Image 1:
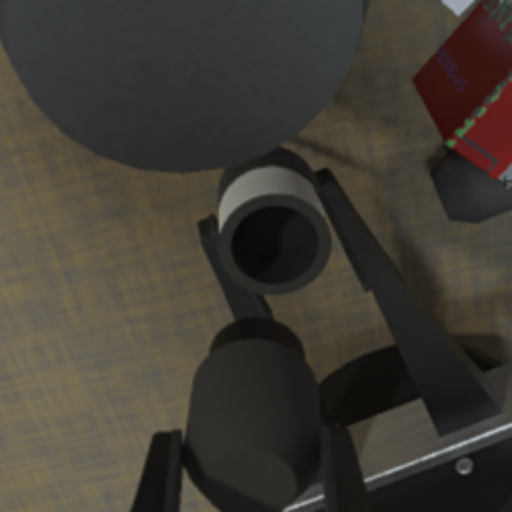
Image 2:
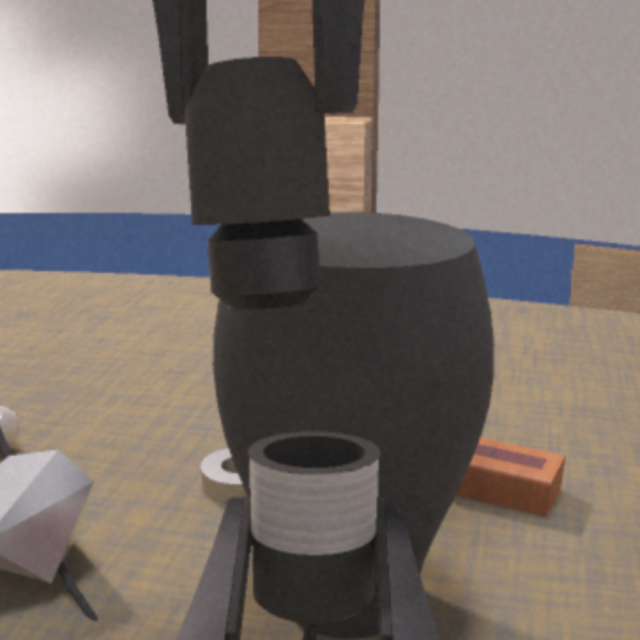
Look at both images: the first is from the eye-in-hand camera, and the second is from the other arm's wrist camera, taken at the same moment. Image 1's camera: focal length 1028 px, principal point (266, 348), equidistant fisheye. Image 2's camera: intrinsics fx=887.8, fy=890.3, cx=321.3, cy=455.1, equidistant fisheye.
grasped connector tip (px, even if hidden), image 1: (257, 350)
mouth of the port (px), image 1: (274, 245)
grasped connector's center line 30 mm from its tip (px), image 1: (252, 448)
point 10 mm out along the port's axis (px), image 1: (277, 267)
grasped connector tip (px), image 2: (266, 304)
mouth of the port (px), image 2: (314, 451)
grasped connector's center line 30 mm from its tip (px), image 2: (255, 123)
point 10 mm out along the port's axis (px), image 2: (314, 397)
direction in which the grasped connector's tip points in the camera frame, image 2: [0.06, 0.96, 0.29]
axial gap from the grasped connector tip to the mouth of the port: 27.4 mm
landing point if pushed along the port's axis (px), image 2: (267, 461)
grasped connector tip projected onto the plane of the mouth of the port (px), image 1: (251, 281)

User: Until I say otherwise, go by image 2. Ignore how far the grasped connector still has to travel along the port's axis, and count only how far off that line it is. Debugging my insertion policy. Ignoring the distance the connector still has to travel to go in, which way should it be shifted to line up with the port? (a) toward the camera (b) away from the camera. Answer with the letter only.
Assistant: b

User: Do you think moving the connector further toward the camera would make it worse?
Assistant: Yes

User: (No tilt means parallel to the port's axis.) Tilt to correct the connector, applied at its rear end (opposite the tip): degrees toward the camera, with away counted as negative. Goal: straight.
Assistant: 2°

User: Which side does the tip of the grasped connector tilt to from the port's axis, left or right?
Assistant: right
